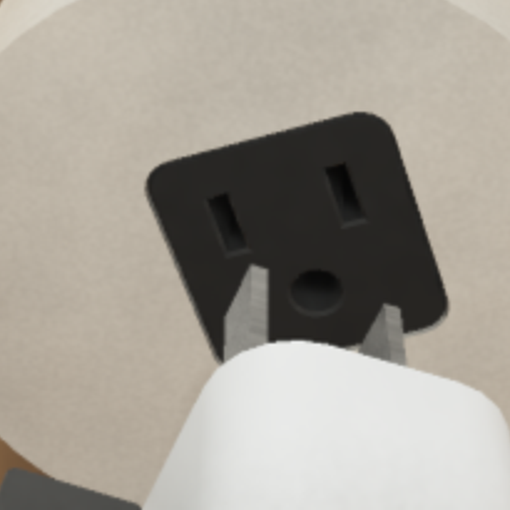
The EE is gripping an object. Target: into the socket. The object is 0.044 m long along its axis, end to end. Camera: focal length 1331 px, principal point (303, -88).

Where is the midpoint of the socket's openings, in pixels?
(300, 249)
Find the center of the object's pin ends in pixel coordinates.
(291, 349)
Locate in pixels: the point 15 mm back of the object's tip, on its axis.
(294, 486)
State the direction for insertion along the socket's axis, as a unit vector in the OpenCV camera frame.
[0.00, -0.39, 0.92]
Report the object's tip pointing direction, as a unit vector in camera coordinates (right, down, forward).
[-0.03, -0.45, 0.89]
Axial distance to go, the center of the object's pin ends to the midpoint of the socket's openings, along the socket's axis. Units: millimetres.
18.7 mm
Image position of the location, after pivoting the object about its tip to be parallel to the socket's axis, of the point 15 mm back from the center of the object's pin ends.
(289, 477)
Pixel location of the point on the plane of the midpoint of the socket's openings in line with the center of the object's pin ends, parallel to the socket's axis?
(292, 225)
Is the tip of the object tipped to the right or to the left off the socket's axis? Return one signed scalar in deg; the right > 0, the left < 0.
-2
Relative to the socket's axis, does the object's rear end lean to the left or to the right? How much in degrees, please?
Right, 2°
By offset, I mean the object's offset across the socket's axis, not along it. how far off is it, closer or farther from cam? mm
closer, 3.1 mm
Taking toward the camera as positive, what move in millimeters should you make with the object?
-3.1 mm
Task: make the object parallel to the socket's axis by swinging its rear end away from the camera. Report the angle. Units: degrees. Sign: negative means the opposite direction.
-4
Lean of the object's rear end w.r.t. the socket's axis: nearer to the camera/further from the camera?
Further
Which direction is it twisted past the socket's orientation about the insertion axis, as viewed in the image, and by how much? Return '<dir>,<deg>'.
clockwise,39
